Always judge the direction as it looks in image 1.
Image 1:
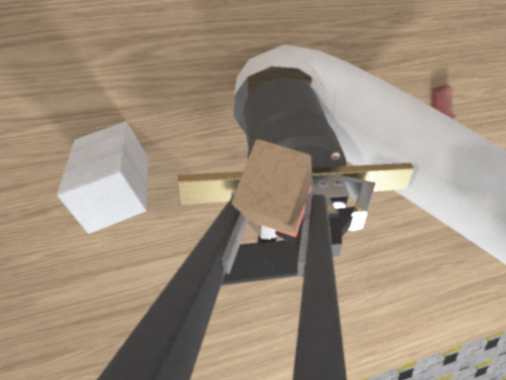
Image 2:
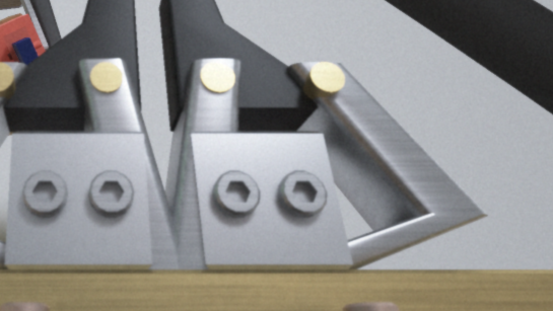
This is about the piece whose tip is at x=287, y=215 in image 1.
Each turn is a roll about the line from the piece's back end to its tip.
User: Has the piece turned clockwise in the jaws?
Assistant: yes
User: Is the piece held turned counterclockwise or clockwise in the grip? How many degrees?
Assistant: 15 degrees clockwise
